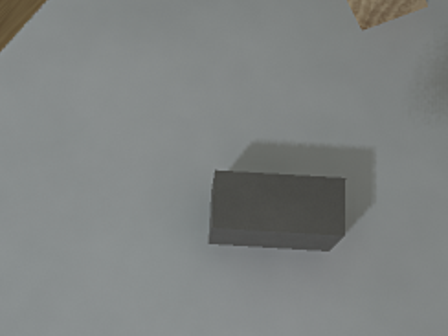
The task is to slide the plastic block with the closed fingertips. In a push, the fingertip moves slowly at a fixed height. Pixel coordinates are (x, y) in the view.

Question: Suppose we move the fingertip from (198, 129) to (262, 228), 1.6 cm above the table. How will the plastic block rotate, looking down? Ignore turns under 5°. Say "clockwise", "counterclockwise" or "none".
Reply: counterclockwise
